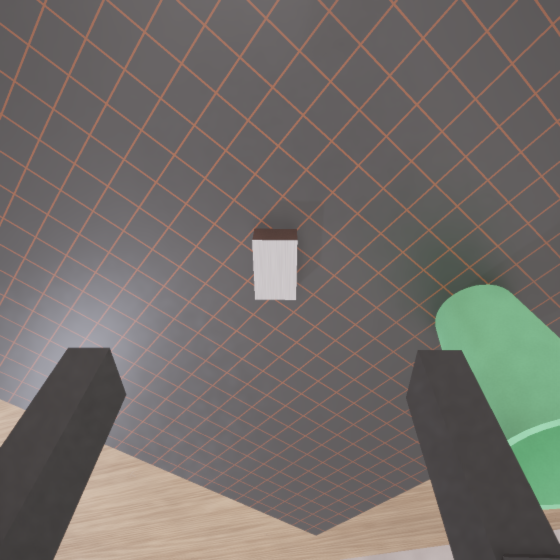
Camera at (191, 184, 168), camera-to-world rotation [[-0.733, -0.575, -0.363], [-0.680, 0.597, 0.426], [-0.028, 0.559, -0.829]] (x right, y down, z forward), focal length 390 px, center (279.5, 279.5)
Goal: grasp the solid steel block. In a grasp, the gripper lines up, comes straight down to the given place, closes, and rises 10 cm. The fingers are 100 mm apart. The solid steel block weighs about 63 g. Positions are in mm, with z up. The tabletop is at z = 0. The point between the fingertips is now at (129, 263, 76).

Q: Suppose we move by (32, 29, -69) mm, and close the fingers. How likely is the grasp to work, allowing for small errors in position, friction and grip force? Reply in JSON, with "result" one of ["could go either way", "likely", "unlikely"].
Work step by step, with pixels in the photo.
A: Open fingertips: (85, 263) and (287, 263)
Their height above the table: 7 mm
Way in: a finger hits the solid steel block at (297, 248).
Answer: {"result": "unlikely"}

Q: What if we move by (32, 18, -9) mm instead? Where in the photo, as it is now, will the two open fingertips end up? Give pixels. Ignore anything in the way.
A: (24, 333) and (306, 334)

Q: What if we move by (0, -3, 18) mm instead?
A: (102, 410) and (435, 414)
